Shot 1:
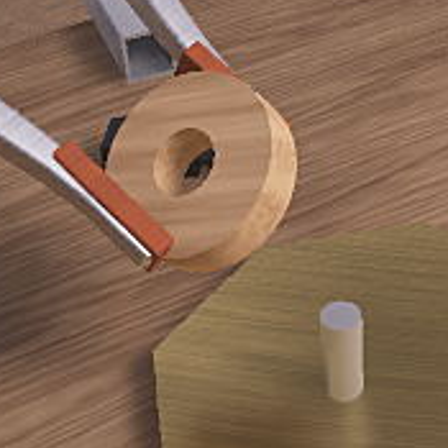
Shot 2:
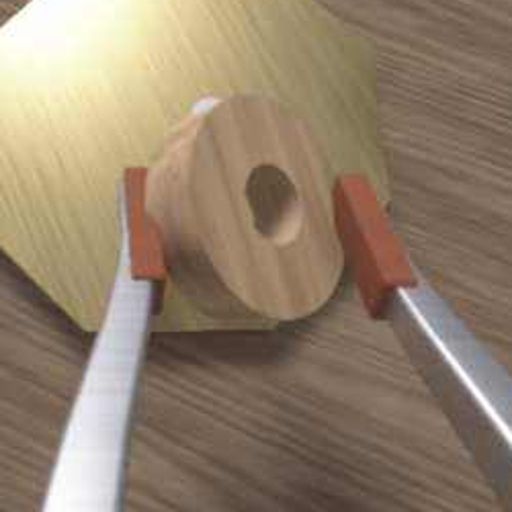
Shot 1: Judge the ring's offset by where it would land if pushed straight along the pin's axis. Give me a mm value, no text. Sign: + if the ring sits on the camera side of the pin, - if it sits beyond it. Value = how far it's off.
-21

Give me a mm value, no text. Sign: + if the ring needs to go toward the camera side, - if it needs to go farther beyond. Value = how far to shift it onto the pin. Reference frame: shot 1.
21

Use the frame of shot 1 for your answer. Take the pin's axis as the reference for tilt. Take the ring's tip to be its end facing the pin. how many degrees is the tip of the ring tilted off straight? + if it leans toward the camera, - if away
-31°

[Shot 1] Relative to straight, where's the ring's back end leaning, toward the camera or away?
It's leaning toward the camera.

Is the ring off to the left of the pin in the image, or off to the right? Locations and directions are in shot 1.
It's off to the left.

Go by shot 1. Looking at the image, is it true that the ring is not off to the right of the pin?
Yes

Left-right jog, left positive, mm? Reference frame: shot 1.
-24 mm

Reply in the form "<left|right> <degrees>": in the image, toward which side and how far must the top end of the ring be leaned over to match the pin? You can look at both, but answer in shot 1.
right 25
